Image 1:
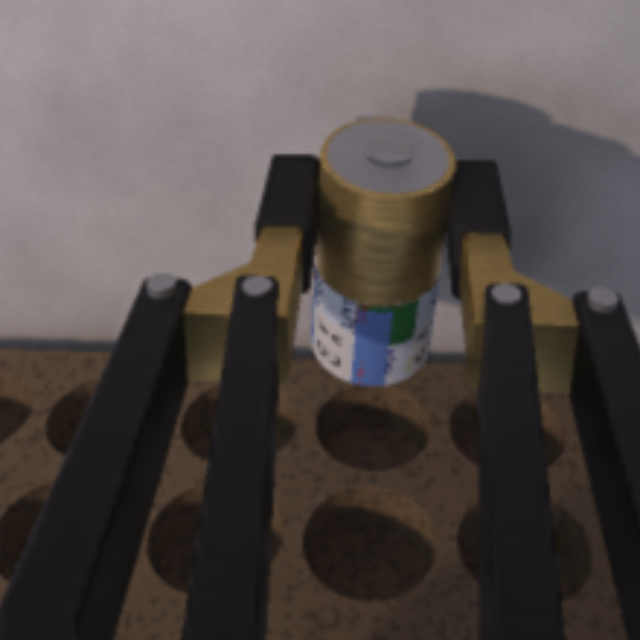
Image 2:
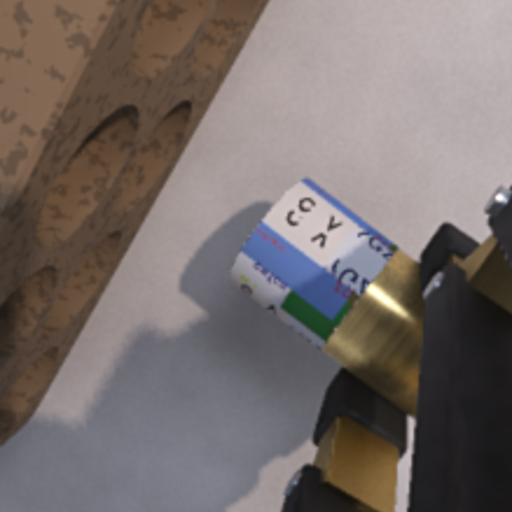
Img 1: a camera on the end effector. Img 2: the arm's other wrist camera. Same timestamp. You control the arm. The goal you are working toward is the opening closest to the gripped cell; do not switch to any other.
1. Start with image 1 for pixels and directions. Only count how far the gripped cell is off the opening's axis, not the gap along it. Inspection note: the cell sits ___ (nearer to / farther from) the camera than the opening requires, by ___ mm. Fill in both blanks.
Nearer to, 1.7 mm

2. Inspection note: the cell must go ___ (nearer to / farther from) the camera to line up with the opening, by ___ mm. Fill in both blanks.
Farther from, 1.7 mm

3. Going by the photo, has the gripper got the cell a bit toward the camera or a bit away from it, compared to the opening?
A bit toward the camera, 1.7 mm.

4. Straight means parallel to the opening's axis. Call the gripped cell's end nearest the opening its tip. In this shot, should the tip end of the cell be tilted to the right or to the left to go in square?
It should be tilted to the right.

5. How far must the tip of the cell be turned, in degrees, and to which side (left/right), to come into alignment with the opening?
2.7 degrees, right

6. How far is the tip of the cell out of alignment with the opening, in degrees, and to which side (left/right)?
2.7 degrees, left

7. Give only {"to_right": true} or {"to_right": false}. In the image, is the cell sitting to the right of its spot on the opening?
{"to_right": false}

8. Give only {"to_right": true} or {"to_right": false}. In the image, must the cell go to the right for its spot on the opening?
{"to_right": true}

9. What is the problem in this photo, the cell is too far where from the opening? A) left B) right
A

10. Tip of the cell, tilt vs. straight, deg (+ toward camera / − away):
-8.0°

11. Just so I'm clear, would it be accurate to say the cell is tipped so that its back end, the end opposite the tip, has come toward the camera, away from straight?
Yes

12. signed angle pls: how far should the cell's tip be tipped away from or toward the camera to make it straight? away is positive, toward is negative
-8.0°
